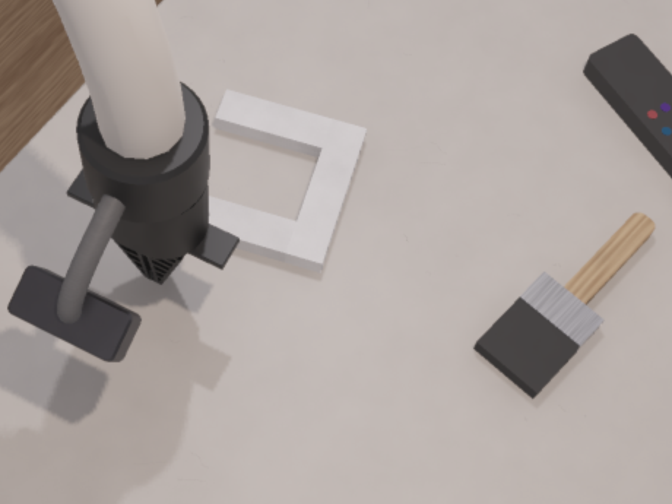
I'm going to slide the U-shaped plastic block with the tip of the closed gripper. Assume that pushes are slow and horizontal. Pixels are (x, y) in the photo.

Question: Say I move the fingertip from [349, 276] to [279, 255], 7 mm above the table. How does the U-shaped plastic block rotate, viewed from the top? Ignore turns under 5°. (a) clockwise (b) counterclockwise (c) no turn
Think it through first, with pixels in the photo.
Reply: In the photo, it goes mostly left.
The center of mass is at [284, 182].
The push's line passes below the center of mass.
Pushing left, below the center of mass, turns it clockwise.
Answer: a
